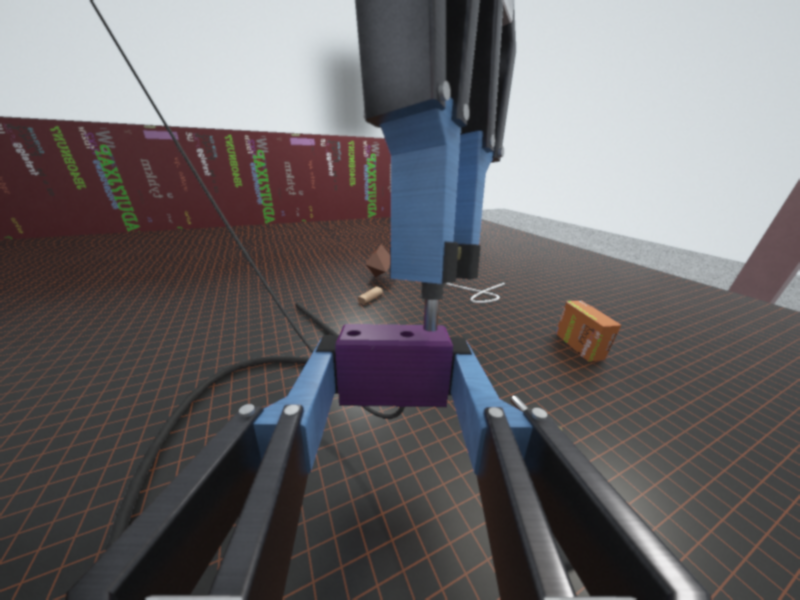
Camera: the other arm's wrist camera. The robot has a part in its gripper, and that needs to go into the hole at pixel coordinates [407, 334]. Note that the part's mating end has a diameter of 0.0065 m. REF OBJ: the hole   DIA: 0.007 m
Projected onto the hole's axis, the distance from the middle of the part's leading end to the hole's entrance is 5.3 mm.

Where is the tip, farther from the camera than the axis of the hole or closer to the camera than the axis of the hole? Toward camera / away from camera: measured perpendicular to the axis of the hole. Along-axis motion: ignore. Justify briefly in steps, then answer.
Tip at [430, 329], hole at [407, 334]
Gap along the axis ≈ 5.3 mm
Pushed straight in, it lands at [429, 340]
Its miss has a component of 4.7 px closer to the camera
Scale that way ≈ 0.94 px/mm
Offset = 4.7 / 0.94 = 5.0 mm
=> closer
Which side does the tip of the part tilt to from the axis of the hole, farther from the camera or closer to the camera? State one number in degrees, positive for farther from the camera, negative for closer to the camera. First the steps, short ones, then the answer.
If it were straight, the part would be seen about 65° from end-on
It's seen about 74° from end-on
Its rear end leans 74 - 65 = 9° farther from the camera, so its tip points closer to the camera
=> -9
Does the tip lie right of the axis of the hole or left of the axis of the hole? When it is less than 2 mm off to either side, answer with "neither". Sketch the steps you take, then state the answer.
Tip at [430, 329], hole at [407, 334]
Gap along the axis ≈ 5.3 mm
Pushed straight in, it lands at [429, 340]
Its miss has a component of 22.6 px right
Scale that way ≈ 2.12 px/mm
Offset = 22.6 / 2.12 = 10.7 mm
=> right
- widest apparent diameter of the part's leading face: 14 px
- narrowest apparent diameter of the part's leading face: 4 px
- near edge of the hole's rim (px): [406, 337]
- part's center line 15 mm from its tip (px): [432, 297]
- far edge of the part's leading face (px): [430, 327]
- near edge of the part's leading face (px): [430, 331]
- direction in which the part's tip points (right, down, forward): [-0.03, 0.98, 0.20]
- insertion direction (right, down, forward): [-0.02, 0.94, 0.35]
